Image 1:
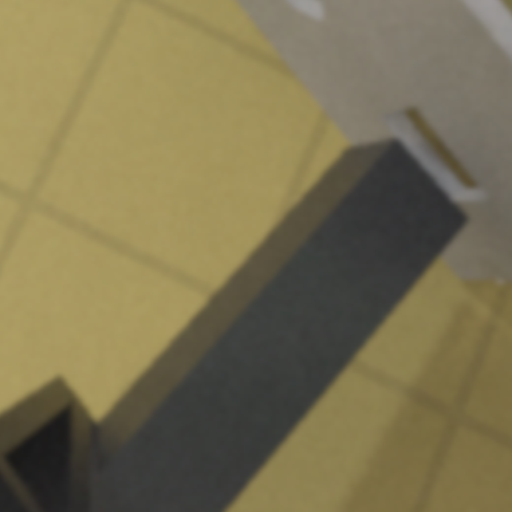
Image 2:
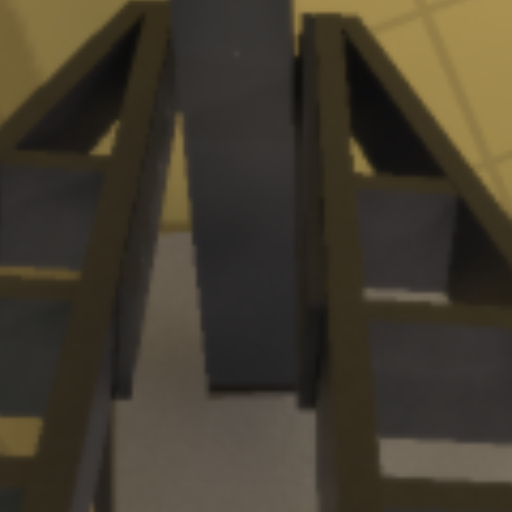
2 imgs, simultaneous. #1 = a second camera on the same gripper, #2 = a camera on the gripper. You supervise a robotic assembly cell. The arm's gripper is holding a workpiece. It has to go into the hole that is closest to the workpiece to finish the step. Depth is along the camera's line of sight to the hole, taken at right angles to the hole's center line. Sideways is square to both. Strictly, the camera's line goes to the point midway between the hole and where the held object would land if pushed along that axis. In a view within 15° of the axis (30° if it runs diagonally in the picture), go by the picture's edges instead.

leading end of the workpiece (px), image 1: (406, 182)
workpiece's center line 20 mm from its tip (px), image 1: (251, 359)
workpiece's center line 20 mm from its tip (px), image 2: (247, 215)
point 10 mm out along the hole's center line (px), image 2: (258, 286)
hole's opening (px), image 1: (432, 155)
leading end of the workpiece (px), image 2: (255, 344)
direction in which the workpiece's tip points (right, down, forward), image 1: [0.68, -0.61, 0.39]
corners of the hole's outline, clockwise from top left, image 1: (380, 116), (414, 106), (489, 198), (449, 202)
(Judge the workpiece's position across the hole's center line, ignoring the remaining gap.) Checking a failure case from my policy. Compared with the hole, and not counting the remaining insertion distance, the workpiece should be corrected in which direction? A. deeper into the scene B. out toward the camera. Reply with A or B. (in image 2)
A
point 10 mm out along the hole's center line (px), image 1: (345, 231)
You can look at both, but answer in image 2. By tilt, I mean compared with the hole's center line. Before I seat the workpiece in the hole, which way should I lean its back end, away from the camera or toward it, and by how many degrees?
Away from the camera, by 10 degrees.
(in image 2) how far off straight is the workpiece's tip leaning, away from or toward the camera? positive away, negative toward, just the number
+10°
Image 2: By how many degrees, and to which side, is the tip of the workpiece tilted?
4° to the right
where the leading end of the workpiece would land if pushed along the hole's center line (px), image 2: (253, 370)
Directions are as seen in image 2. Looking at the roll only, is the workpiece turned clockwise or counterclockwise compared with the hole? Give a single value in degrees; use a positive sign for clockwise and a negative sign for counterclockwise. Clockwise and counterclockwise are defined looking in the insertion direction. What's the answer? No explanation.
6
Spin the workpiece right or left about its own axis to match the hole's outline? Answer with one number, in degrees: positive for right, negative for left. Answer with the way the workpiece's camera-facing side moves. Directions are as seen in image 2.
6
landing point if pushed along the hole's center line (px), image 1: (437, 155)
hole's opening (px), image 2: (252, 360)
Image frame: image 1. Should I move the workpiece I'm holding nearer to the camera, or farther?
I should move it farther.
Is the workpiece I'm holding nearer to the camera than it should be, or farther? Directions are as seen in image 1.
It's nearer than it should be.
